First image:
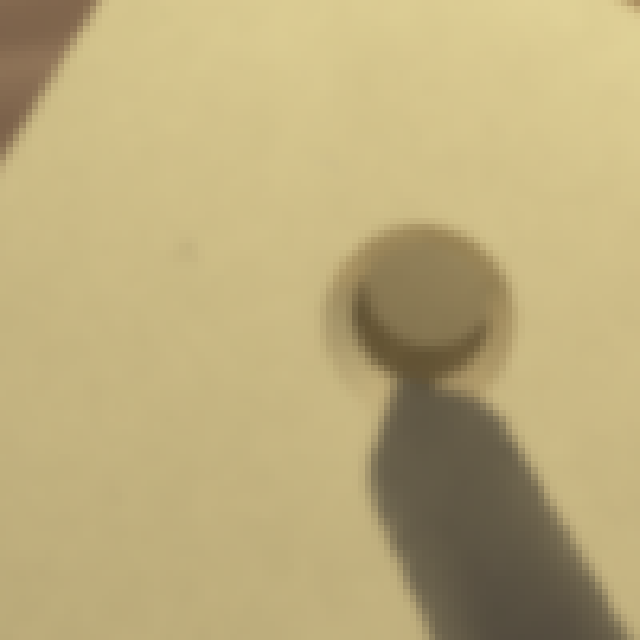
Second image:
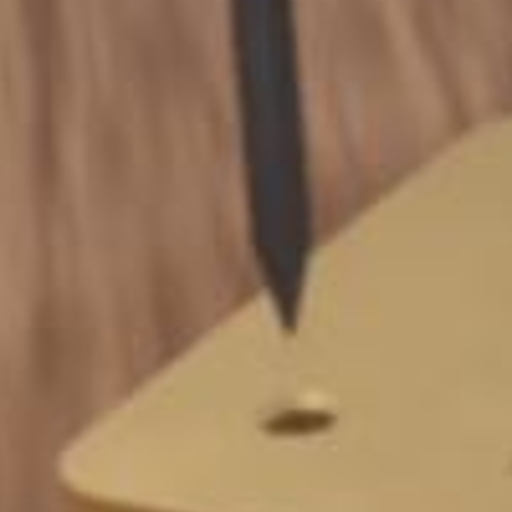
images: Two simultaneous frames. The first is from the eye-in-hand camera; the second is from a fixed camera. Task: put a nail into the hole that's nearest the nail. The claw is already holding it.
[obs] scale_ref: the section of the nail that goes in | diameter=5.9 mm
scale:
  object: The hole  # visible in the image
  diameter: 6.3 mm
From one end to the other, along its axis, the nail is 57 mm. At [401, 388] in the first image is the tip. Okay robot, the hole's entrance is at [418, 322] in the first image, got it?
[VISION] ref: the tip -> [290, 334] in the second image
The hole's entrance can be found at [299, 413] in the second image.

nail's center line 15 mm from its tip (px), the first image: [473, 531]
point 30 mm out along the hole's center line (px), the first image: [325, 622]
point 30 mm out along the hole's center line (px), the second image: [265, 117]
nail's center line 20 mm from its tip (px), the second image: [270, 118]
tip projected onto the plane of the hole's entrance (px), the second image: [299, 412]
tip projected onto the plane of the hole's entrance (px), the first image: [422, 321]
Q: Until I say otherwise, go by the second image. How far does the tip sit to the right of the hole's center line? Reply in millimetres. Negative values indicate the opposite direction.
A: 0
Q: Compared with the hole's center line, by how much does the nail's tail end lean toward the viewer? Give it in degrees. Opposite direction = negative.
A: -17
